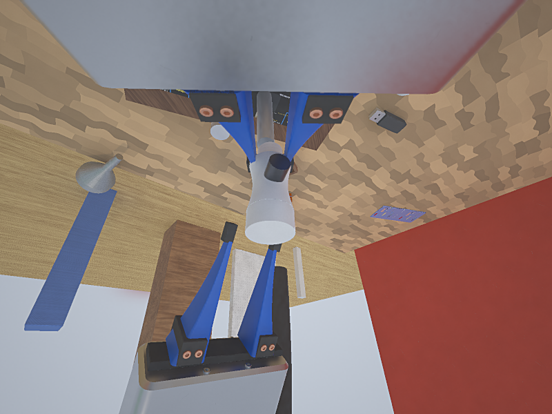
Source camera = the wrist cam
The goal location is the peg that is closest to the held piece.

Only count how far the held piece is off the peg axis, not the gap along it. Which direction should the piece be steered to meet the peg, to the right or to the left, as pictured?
It should be steered to the left.
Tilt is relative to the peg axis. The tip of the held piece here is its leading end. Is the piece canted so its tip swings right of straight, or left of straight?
Right
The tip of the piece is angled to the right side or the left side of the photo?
It is angled to the right side.
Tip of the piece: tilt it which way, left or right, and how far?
2° to the left
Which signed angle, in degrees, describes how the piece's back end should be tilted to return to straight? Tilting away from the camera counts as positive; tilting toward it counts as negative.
+2°
